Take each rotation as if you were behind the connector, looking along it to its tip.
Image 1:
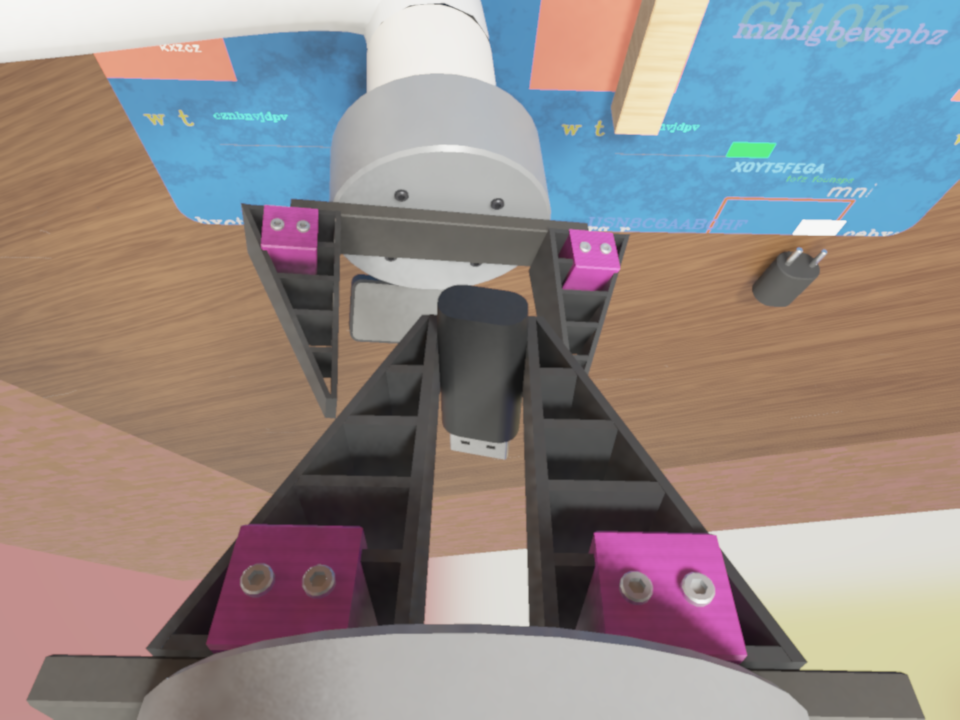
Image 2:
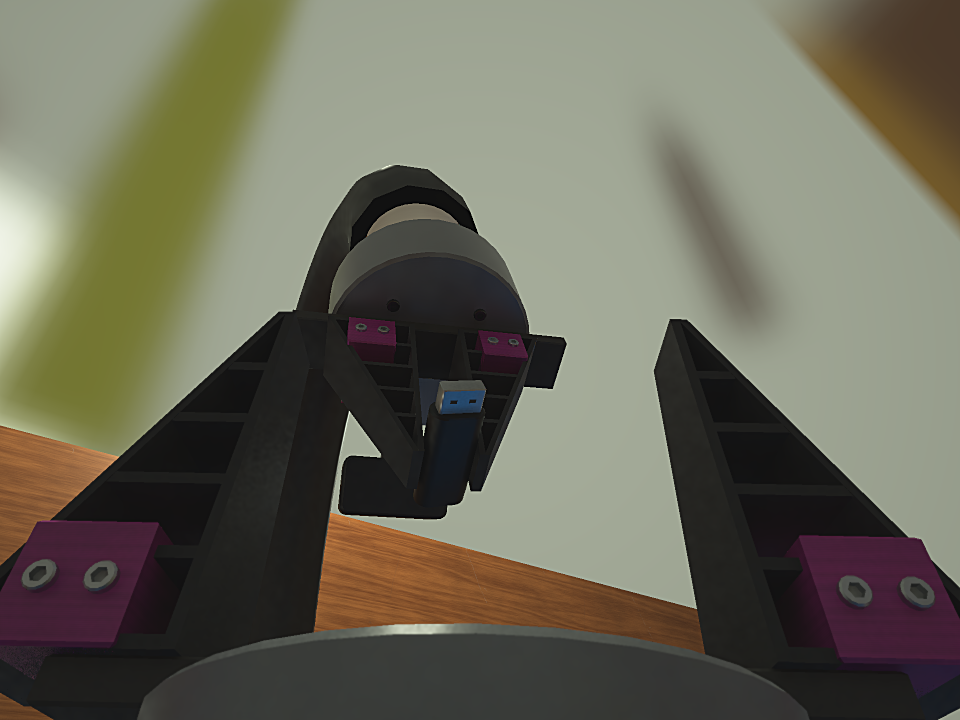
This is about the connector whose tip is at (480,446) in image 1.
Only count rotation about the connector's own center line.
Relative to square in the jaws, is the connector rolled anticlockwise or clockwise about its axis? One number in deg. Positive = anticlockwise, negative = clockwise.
-11

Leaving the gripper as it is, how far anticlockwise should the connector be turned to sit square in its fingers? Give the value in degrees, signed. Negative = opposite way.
+11
